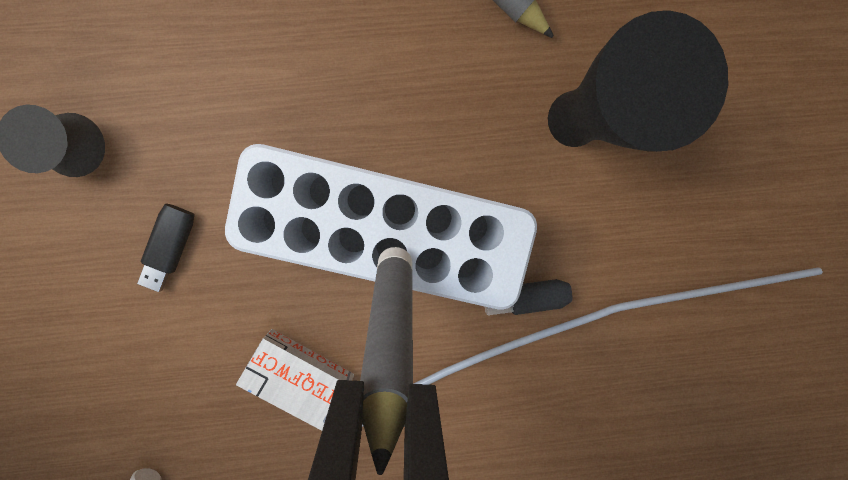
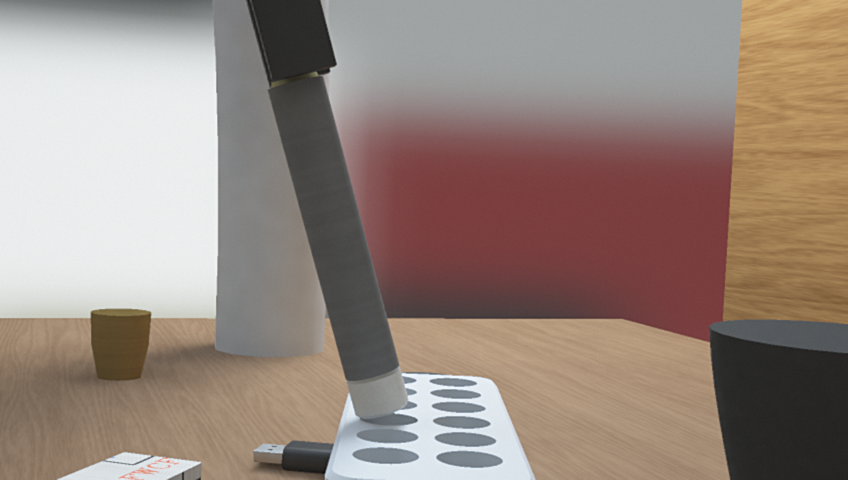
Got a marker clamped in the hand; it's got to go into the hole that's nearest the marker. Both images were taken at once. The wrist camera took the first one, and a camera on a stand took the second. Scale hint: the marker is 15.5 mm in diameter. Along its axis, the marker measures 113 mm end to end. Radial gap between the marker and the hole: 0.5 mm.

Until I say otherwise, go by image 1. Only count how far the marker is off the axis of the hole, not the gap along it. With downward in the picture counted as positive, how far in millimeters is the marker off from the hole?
+2.5 mm

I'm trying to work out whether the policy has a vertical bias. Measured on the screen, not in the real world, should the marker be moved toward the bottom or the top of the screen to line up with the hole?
Top

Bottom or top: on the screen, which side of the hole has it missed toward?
bottom

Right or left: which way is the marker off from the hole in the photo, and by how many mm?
Right, 2.4 mm

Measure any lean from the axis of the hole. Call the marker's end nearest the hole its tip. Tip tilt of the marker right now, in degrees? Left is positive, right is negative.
-1.6°

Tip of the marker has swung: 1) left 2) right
2

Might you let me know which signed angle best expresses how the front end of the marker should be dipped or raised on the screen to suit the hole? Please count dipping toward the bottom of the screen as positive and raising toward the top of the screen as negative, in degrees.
+17.2°

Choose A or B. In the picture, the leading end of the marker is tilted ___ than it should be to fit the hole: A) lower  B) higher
B

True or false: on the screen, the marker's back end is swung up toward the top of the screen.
False
